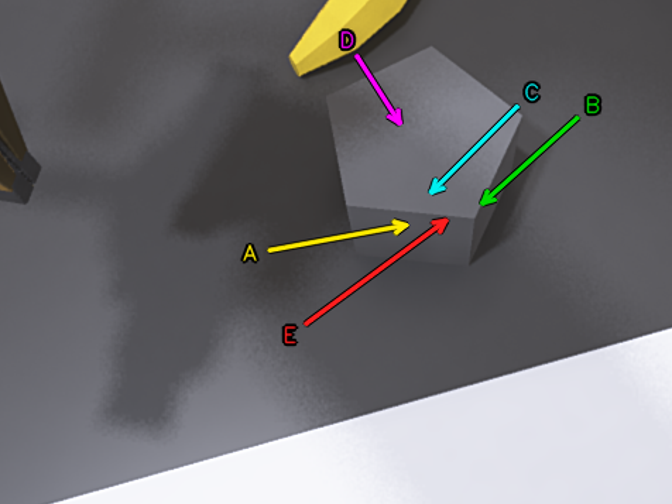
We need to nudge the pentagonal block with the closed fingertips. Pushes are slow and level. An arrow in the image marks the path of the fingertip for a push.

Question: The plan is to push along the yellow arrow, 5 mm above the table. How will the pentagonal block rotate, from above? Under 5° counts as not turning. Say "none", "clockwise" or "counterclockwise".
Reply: counterclockwise
